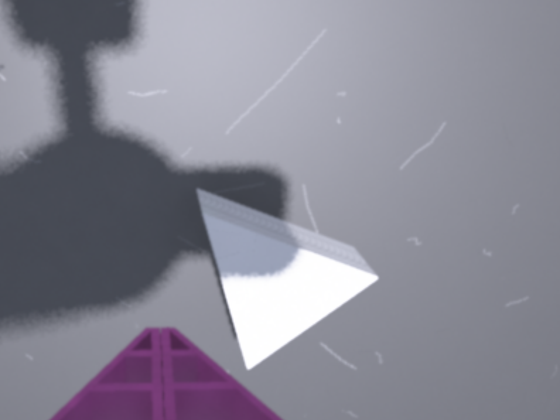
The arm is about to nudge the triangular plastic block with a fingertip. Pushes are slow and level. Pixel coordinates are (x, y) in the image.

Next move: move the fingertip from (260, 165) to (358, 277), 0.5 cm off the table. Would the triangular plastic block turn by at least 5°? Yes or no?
Yes
